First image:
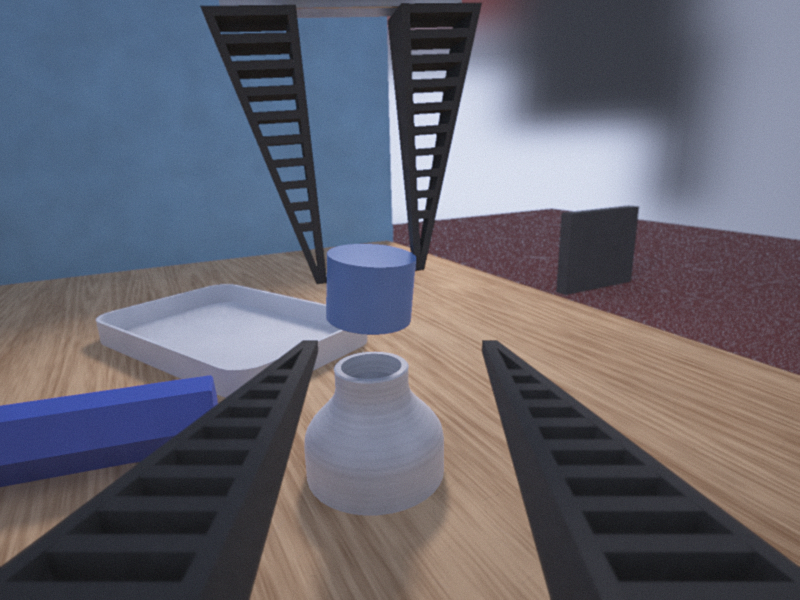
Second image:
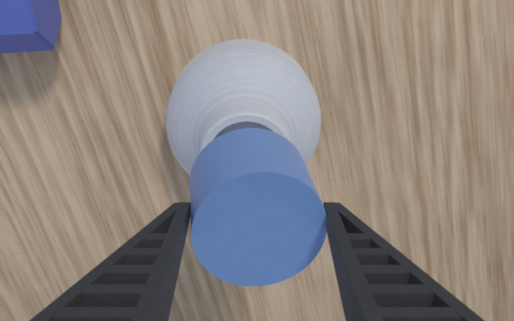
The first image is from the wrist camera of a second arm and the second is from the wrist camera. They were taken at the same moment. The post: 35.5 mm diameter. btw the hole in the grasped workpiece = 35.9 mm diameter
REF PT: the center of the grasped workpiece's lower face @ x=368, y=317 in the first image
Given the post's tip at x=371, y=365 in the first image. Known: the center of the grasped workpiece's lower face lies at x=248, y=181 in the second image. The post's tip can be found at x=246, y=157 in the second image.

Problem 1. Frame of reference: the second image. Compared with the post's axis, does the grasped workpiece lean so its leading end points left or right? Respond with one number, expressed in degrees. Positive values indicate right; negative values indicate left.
-4
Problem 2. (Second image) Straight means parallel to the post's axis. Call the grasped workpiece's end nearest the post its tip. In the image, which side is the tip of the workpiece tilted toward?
Left
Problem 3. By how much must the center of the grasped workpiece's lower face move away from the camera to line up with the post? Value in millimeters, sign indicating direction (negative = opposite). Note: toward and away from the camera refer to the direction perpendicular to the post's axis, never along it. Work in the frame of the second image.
1.2
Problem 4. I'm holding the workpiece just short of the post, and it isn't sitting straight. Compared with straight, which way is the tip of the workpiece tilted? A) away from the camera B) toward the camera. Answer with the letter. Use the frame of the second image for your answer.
B
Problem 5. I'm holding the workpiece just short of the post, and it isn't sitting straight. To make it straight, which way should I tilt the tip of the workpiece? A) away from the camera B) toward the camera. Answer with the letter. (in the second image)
A
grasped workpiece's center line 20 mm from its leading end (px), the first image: x=370, y=277
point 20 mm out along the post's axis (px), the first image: x=369, y=326
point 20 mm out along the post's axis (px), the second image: x=248, y=179
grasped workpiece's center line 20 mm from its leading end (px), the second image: x=255, y=213
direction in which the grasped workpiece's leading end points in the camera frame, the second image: [-0.12, -0.45, 0.88]
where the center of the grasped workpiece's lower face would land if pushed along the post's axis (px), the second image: x=246, y=154
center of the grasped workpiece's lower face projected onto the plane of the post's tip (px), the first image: x=370, y=364
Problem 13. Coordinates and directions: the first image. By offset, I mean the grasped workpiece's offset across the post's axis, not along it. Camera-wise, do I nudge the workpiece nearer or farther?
nearer
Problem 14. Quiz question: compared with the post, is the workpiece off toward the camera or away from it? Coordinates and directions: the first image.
Away from it
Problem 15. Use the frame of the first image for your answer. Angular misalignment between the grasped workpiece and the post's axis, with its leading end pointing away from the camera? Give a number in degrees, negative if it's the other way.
3
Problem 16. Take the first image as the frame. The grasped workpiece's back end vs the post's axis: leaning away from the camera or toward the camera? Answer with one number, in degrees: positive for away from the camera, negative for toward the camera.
-3
